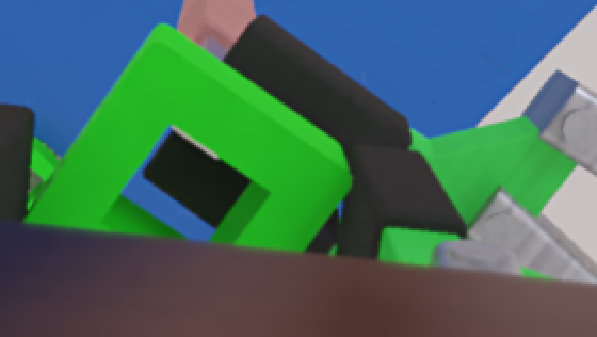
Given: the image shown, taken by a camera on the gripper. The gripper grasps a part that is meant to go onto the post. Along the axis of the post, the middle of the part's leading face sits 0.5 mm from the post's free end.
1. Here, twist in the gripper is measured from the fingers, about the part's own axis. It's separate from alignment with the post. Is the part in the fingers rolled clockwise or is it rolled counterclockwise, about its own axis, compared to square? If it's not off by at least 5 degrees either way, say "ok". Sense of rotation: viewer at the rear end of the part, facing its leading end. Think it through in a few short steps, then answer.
Across its leading end, its midline runs from (95, 110) to (279, 234)
Square in the fingers, that would run from (76, 161) to (299, 185)
So it's rolled about 29° clockwise
Answer: clockwise

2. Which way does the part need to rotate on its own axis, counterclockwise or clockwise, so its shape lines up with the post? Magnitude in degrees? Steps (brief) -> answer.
Across its leading end, its midline runs from (95, 110) to (279, 234)
Matched to the post, that would run from (95, 110) to (279, 234)
So it's rolled about 0°
Answer: 0 degrees

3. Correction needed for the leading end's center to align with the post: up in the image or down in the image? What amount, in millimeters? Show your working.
Leading end at (189, 173), post at (211, 122)
Gap along the axis ≈ 0.5 mm
Pushed straight on, it lands at (189, 172)
Its miss has a component of 49.8 px down in the image
Scale that way ≈ 8.55 px/mm
Offset = 49.8 / 8.55 = 5.8 mm
Answer: 5.8 mm up

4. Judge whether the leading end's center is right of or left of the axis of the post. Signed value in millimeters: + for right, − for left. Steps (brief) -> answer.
Leading end at (189, 173), post at (211, 122)
Gap along the axis ≈ 0.5 mm
Pushed straight on, it lands at (189, 172)
Its miss has a component of 22.5 px left
Scale that way ≈ 8.84 px/mm
Offset = 22.5 / 8.84 = 2.5 mm
Answer: -2.5

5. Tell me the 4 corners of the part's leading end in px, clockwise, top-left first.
(160, 18), (345, 147), (216, 320), (32, 200)

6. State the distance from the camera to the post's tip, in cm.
13.3 cm

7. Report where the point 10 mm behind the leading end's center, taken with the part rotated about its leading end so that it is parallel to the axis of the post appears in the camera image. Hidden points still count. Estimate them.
(186, 199)

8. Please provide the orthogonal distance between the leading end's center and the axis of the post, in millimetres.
6.4
